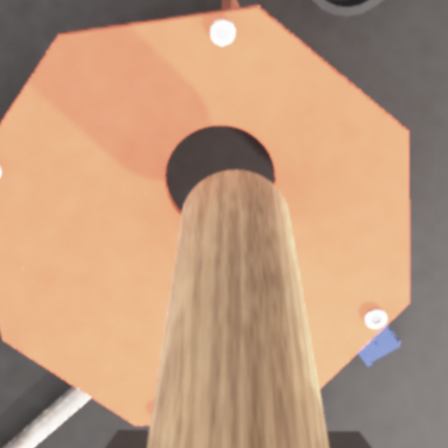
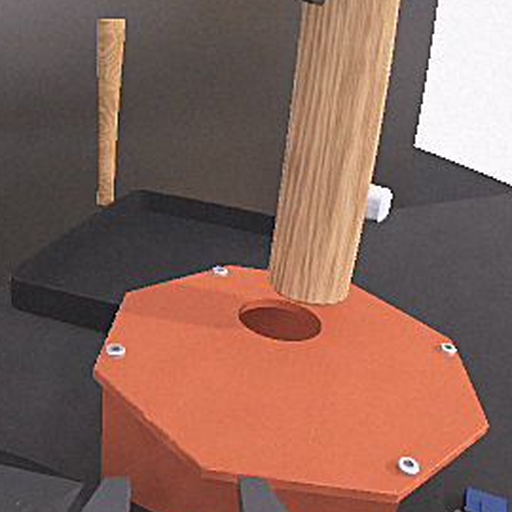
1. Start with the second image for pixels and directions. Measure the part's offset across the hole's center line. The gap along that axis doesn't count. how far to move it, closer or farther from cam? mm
farther, 1.2 mm

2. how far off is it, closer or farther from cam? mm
closer, 1.2 mm

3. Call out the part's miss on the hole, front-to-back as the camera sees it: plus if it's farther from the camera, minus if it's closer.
-1.2 mm

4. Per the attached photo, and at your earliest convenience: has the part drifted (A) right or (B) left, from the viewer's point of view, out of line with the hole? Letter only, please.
A
